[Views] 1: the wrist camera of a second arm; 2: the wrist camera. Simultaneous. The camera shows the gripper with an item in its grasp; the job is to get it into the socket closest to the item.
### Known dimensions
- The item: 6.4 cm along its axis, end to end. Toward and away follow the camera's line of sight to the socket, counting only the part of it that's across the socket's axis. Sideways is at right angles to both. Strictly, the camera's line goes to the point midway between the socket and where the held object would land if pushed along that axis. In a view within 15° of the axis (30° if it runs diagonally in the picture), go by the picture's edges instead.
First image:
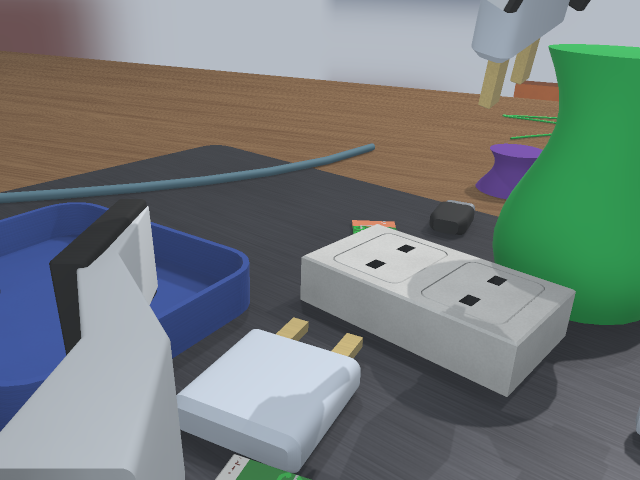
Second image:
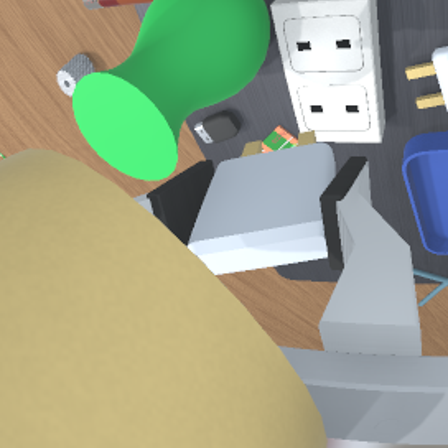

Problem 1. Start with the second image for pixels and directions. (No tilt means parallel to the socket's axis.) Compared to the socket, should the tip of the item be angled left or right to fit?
Right.
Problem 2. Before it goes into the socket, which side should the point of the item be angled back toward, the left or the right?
It should be angled back toward the right.
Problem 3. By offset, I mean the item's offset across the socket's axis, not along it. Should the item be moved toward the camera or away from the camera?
toward the camera
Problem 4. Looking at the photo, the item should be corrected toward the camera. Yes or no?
Yes
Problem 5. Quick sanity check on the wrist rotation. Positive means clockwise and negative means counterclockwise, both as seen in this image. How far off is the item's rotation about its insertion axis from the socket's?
-2°
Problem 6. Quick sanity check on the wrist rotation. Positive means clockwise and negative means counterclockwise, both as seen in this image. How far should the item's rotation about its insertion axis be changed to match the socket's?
2°
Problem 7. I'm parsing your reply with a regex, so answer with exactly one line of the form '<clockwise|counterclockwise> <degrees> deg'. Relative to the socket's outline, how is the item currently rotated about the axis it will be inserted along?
counterclockwise 2 deg
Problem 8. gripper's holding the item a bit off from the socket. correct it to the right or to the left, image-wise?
to the left
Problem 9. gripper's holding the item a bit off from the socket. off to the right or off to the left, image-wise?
to the right
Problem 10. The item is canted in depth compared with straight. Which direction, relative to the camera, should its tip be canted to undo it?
Toward the camera
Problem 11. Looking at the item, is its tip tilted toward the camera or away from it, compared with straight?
away
